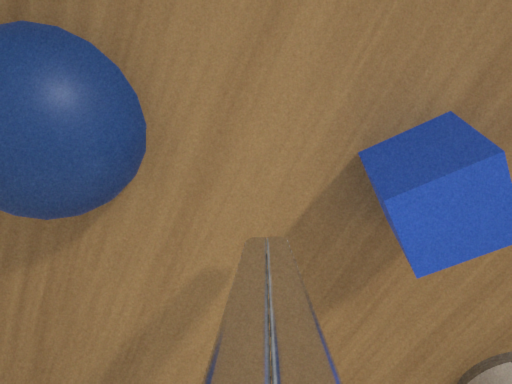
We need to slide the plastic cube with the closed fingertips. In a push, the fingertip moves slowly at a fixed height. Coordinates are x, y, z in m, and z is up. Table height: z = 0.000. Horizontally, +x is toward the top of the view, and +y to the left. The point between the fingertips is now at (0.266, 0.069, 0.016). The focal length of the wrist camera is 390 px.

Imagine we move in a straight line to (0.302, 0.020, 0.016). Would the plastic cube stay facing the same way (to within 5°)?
No.
